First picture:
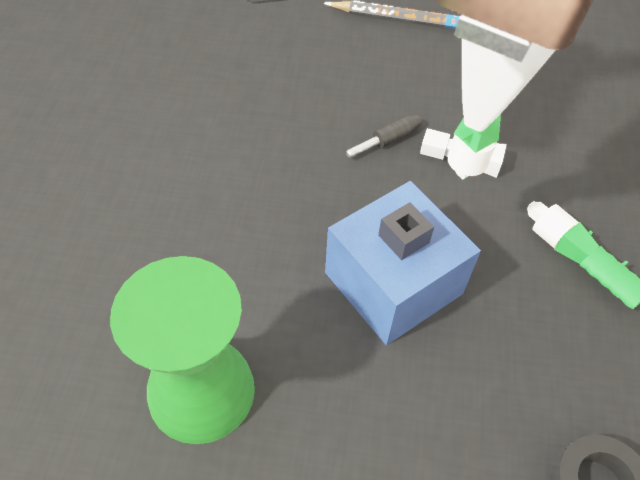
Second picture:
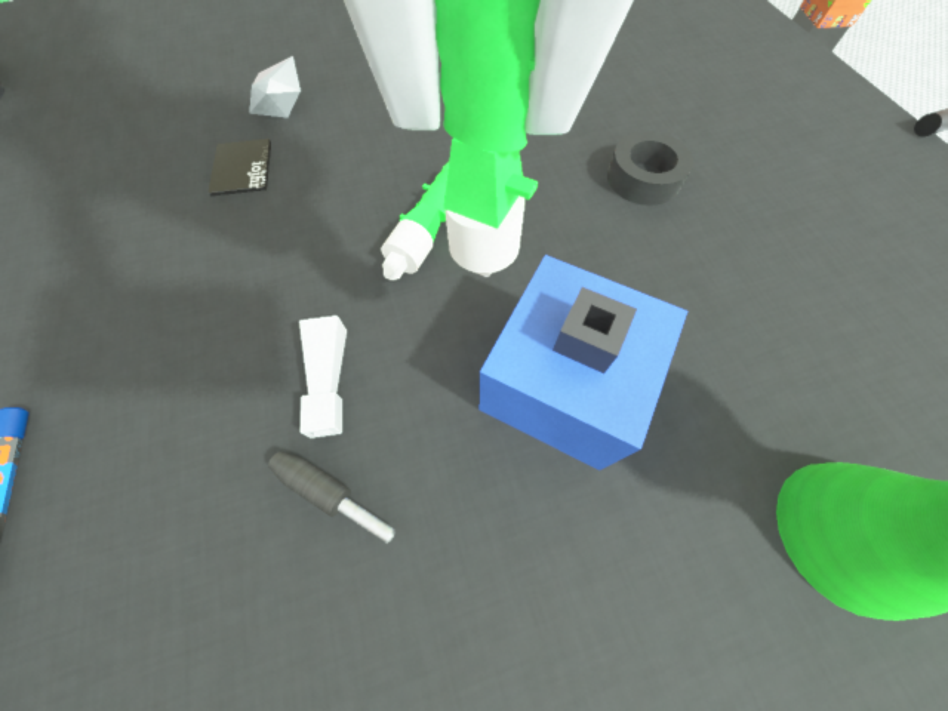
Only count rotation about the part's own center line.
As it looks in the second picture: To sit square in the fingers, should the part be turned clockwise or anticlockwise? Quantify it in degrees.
Anticlockwise, 25.9°

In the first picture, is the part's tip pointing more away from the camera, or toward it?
Away

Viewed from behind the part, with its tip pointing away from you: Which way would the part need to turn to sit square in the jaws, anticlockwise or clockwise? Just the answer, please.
Anticlockwise
